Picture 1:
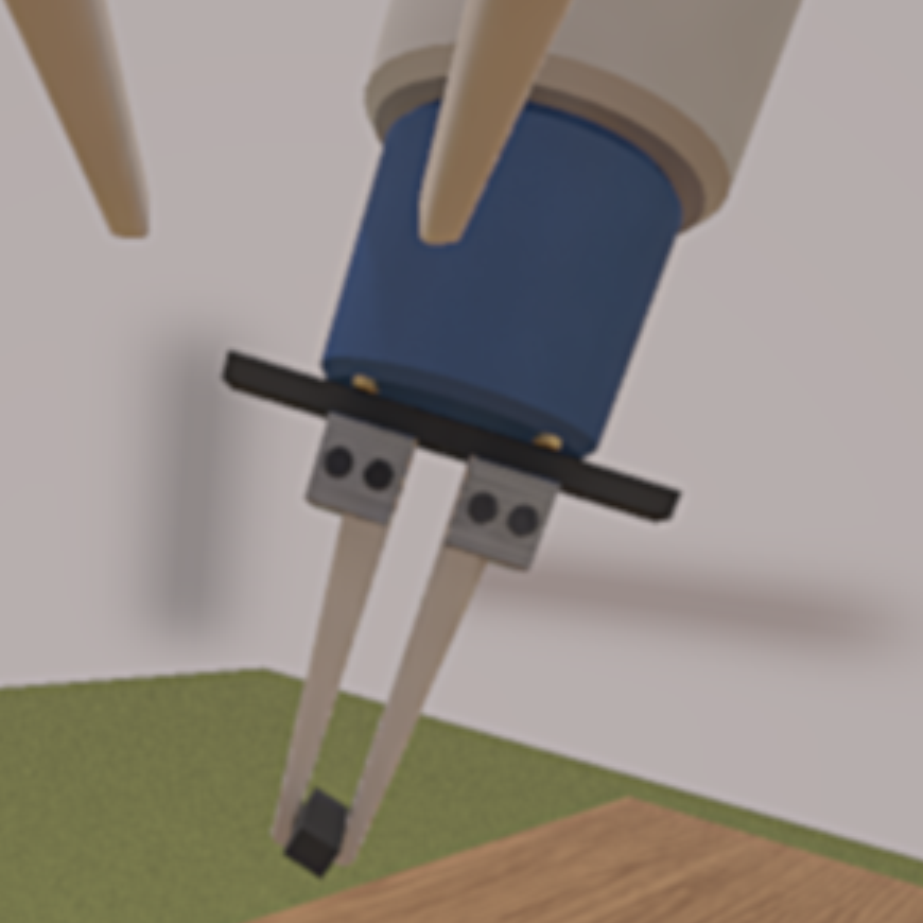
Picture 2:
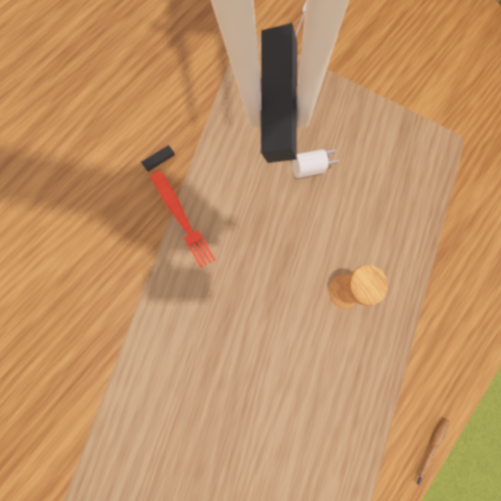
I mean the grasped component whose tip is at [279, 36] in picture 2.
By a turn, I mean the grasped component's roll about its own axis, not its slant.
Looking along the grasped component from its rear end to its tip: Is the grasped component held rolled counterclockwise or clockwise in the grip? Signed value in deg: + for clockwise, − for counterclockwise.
-15
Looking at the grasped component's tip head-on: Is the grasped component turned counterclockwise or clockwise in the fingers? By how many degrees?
Clockwise, 15 deg
